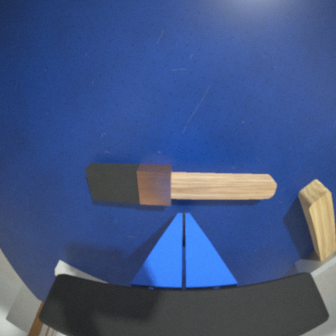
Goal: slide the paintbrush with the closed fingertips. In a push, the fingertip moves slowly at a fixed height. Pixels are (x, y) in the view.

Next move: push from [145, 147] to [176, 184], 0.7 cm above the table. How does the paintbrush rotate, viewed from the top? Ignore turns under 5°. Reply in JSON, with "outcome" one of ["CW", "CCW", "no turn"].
{"outcome": "no turn"}
